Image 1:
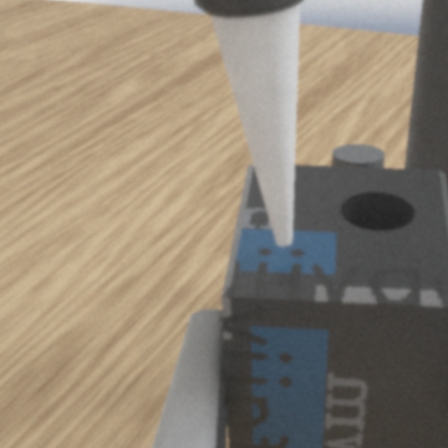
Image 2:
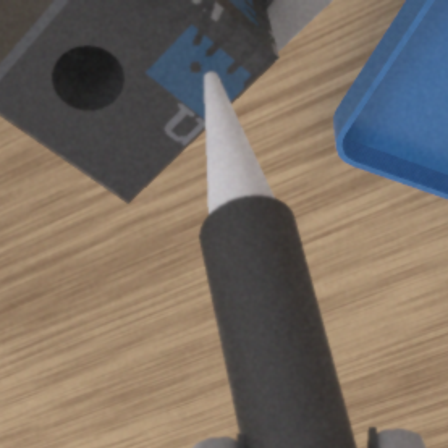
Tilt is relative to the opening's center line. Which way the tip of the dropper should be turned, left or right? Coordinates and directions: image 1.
It should be turned to the left.
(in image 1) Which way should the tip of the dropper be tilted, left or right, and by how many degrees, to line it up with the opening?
Left, 7 degrees
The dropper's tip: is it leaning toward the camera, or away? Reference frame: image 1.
toward
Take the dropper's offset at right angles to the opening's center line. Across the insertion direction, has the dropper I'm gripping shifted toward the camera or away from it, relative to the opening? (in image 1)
It has shifted toward the camera.
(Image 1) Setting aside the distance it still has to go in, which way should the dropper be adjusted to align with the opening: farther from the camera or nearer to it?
Farther
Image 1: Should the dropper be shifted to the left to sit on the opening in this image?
No
